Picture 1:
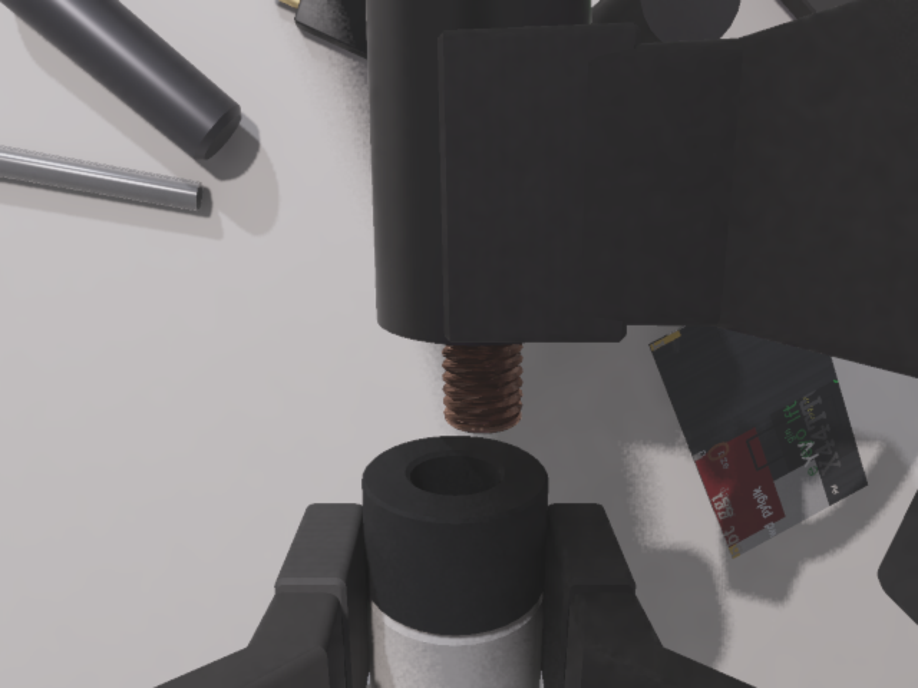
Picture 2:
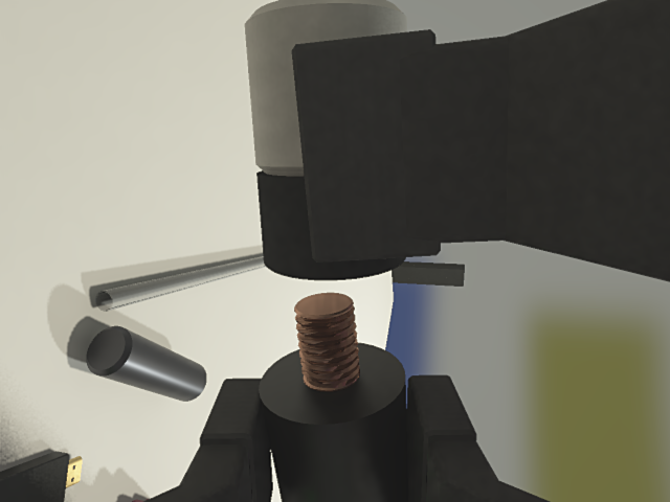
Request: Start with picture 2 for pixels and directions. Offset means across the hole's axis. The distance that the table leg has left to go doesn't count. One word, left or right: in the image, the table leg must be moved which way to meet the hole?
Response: right
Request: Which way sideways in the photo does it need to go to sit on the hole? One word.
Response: right
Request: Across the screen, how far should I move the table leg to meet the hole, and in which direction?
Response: 2.1 mm to the right
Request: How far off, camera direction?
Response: 3.3 mm too close to the camera.
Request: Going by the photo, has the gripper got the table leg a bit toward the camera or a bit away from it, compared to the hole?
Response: A bit toward the camera, 3.3 mm.
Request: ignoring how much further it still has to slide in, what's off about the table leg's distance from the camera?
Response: it's too close
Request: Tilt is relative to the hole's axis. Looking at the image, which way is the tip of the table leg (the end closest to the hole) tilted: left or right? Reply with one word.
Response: left
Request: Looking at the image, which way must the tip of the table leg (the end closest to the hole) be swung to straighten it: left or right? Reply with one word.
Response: right
